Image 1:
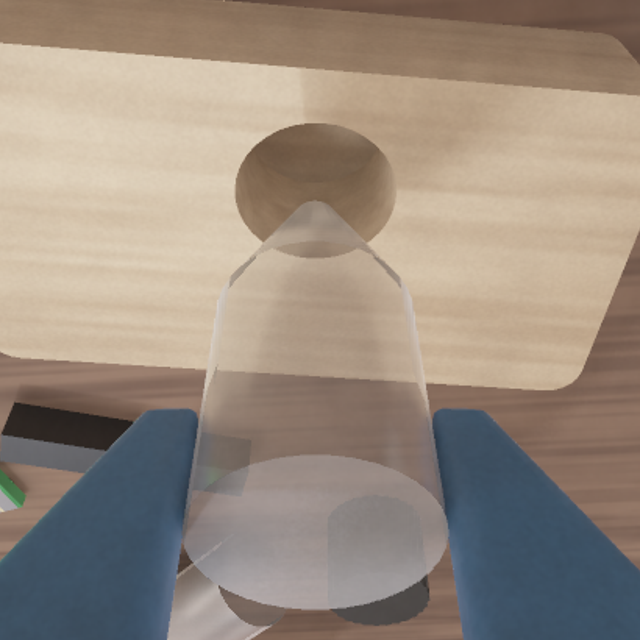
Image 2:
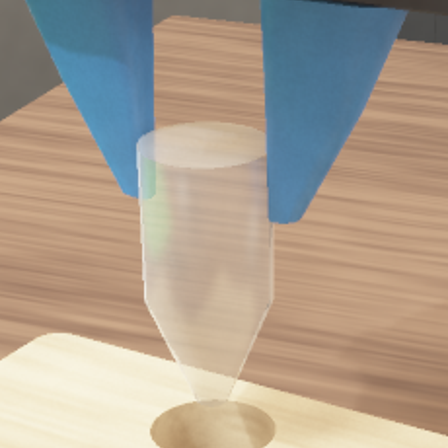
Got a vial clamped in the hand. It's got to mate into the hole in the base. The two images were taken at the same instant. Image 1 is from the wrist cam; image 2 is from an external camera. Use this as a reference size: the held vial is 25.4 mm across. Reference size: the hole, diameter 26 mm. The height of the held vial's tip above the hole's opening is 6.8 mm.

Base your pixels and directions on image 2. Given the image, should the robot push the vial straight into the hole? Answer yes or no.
Yes. It's lined up and straight, so slide it straight in.
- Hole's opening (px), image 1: [315, 194]
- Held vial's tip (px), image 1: [314, 218]
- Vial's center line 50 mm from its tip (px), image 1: [315, 507]
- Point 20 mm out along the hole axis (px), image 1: [315, 273]
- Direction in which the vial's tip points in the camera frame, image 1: [0.00, -0.57, 0.82]
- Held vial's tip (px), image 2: [212, 399]
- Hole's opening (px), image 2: [213, 429]
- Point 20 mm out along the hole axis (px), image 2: [210, 341]
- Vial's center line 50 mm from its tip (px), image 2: [205, 162]
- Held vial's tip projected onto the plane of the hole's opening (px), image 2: [213, 428]
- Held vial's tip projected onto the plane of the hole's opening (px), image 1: [314, 193]
